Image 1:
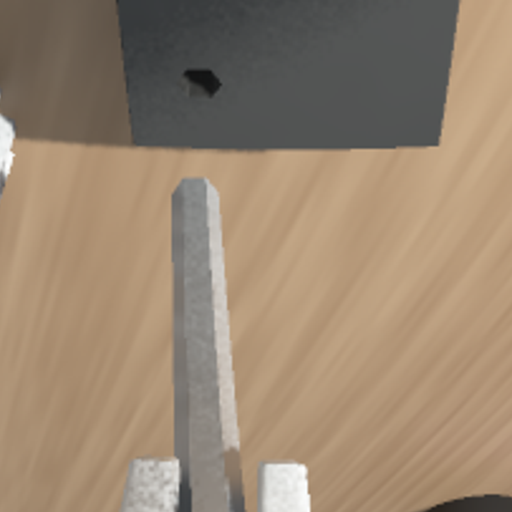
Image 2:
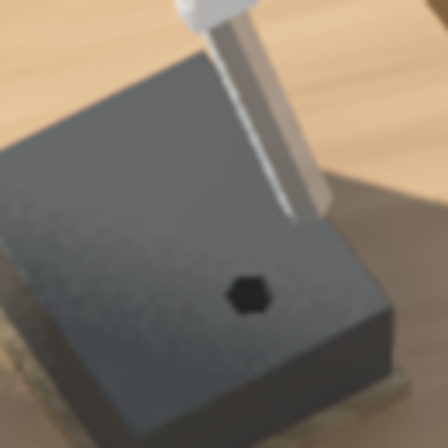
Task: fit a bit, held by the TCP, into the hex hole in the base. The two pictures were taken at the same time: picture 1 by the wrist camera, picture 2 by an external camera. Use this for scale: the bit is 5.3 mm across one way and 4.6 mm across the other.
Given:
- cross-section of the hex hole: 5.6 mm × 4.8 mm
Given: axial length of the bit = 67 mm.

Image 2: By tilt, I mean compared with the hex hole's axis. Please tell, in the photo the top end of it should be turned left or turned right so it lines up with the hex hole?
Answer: right
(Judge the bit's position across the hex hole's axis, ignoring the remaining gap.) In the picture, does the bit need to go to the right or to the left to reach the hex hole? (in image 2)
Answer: It needs to go to the left.
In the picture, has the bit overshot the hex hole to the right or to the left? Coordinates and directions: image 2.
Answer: It has overshot to the right.
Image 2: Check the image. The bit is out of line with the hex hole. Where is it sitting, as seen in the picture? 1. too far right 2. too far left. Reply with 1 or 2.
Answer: 1
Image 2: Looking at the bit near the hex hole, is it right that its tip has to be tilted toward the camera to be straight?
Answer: Yes
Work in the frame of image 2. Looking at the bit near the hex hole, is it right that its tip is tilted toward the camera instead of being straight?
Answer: No
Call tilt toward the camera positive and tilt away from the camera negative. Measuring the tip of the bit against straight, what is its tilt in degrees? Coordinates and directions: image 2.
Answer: -2°
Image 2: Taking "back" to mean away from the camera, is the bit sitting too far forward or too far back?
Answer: too far back
